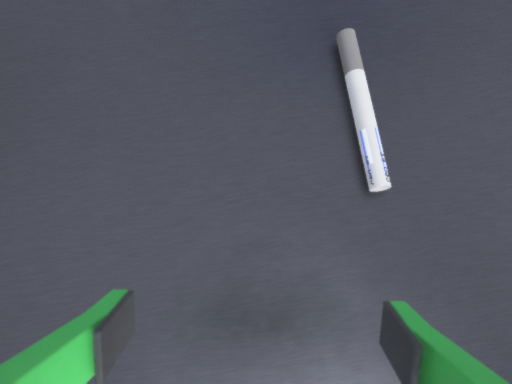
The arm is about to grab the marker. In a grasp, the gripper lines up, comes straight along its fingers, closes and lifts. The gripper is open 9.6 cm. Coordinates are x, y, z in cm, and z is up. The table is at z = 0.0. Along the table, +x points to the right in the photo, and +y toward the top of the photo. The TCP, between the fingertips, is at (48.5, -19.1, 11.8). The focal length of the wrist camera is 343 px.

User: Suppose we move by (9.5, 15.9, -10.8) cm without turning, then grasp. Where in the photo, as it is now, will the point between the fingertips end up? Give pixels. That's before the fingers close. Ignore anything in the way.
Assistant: (373, 98)

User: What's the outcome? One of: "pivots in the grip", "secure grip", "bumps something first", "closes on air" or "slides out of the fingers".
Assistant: secure grip

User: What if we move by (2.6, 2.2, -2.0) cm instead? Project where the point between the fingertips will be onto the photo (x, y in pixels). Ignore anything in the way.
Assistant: (312, 262)

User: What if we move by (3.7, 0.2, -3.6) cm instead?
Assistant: (332, 306)

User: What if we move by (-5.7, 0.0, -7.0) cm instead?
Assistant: (161, 306)
